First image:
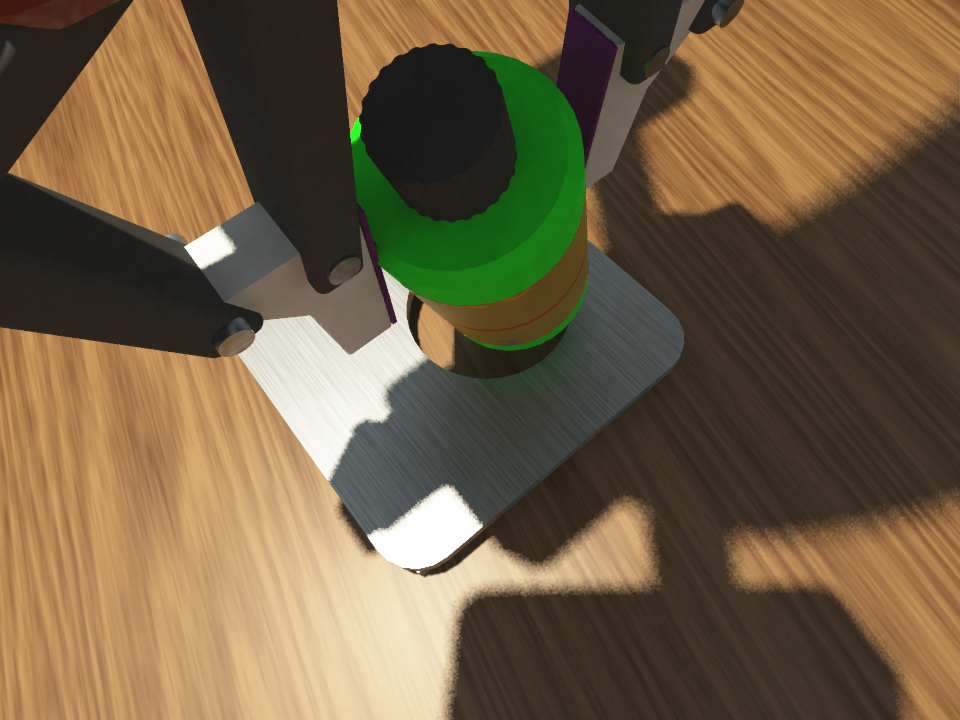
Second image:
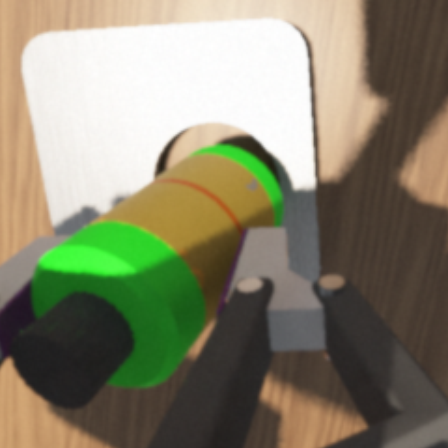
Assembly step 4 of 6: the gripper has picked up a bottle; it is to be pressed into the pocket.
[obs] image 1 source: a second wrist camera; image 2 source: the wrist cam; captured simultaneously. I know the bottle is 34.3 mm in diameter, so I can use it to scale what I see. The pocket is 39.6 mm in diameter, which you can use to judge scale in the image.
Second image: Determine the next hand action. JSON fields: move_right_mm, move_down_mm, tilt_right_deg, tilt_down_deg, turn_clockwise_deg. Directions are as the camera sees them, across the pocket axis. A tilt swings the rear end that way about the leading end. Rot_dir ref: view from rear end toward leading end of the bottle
{"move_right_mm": -6.1, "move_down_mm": -1.8, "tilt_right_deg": 16, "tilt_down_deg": -10, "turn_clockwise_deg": 0}
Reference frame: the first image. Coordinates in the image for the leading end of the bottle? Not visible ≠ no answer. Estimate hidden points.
(512, 277)
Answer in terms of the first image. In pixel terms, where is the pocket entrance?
(488, 303)
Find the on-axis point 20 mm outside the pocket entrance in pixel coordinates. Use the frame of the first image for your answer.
(482, 253)
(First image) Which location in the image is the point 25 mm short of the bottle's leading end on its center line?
(494, 242)
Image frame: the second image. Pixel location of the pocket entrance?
(216, 184)
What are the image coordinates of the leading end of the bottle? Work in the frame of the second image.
(231, 197)
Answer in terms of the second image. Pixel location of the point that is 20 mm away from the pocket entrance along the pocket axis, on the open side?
(200, 204)
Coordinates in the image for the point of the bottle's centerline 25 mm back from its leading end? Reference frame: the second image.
(187, 239)
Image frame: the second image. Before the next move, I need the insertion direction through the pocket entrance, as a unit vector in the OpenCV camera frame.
[0.01, -0.24, 0.97]
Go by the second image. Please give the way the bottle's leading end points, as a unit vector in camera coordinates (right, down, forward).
[0.29, -0.39, 0.87]
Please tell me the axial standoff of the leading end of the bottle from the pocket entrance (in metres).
0.0073 m
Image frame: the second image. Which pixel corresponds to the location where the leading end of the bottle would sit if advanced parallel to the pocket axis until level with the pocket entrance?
(236, 190)
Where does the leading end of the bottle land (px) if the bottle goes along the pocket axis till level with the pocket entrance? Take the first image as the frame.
(512, 294)
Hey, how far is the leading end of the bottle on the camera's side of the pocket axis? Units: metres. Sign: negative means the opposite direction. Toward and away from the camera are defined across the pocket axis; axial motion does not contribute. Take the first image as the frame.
-0.0019
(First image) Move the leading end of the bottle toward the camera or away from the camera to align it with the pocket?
Toward
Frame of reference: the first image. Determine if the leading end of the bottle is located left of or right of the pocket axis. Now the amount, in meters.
Right, 0.0061 m
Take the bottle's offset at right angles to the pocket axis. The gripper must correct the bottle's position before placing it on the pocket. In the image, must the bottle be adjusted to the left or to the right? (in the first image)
To the left
